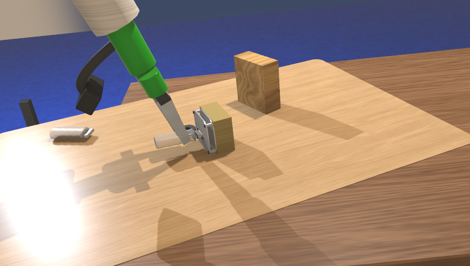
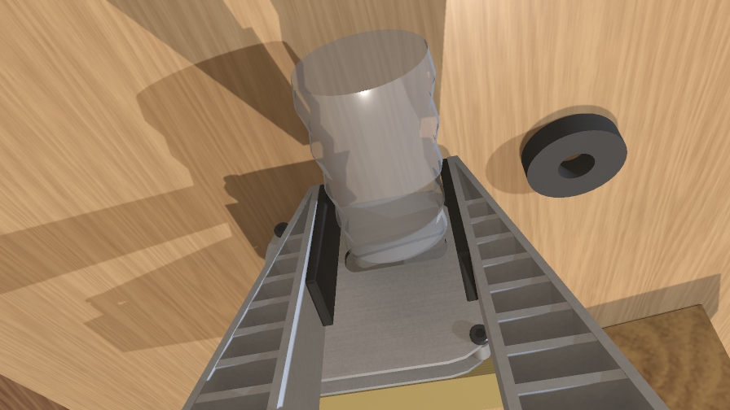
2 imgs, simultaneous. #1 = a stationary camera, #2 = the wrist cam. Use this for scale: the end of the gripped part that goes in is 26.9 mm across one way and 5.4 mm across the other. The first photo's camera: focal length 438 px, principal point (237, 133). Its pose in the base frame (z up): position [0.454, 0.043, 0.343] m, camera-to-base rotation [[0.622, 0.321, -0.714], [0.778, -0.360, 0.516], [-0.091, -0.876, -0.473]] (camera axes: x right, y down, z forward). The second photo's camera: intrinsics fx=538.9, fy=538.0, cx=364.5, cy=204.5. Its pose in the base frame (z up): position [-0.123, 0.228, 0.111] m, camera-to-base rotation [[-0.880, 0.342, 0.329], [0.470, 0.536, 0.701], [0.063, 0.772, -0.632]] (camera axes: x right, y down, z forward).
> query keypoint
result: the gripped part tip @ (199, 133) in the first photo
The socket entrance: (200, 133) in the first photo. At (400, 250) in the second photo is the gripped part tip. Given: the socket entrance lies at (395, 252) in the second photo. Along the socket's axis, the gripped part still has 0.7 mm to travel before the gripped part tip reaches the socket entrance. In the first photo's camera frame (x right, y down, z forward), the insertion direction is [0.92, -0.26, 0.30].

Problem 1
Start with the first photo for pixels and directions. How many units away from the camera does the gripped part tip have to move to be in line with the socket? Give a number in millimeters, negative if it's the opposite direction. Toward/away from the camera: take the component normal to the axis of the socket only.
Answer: -1

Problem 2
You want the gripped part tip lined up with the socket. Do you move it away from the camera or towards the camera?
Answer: Towards

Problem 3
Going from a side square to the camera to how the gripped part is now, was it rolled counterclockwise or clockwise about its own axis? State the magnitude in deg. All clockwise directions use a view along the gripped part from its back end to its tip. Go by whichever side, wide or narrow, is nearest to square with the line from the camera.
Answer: Unclear from this view: somewhere between 40° clockwise and 12° clockwise. A closer look or another angle would help.

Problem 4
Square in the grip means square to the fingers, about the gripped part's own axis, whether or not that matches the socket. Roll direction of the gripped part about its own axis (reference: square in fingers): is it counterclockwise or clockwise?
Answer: Counterclockwise

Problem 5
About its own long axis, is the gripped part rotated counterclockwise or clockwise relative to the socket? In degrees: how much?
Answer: Counterclockwise, 9°

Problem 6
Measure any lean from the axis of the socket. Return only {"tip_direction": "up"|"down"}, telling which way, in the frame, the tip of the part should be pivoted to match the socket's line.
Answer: {"tip_direction": "up"}

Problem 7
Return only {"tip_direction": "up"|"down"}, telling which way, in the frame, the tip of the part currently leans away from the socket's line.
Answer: {"tip_direction": "down"}

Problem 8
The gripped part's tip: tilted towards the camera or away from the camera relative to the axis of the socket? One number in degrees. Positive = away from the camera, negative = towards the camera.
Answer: -1

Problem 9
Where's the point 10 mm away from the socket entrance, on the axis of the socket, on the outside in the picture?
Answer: (194, 135)

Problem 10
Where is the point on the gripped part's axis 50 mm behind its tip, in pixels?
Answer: (168, 139)

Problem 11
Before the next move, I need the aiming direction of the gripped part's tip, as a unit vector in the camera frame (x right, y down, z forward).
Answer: [0.94, -0.20, 0.28]

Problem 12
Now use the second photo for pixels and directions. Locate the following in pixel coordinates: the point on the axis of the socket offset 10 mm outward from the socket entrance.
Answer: (389, 233)

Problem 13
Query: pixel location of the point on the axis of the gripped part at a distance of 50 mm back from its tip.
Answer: (374, 134)

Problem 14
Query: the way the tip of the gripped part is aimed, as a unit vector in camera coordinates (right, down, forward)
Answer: [0.16, 0.58, 0.80]

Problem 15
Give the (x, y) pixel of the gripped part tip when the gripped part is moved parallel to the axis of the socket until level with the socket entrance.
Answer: (400, 251)

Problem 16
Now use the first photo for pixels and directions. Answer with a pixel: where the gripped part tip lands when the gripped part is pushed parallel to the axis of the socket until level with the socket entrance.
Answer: (200, 133)
